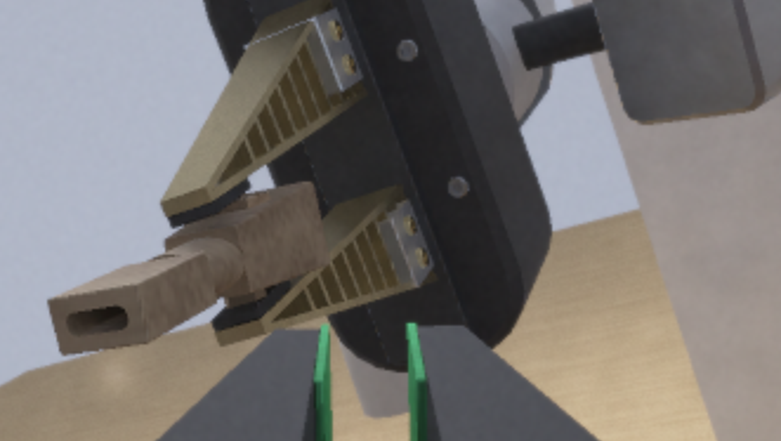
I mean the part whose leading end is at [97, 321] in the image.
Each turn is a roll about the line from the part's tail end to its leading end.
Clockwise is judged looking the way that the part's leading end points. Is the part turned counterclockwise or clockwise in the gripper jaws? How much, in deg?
7° counterclockwise

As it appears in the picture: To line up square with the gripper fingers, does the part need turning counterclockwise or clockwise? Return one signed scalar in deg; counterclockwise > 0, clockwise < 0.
+7

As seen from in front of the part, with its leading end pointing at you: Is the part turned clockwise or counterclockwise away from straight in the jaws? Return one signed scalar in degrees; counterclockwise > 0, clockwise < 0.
-7

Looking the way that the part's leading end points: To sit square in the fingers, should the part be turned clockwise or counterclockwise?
clockwise
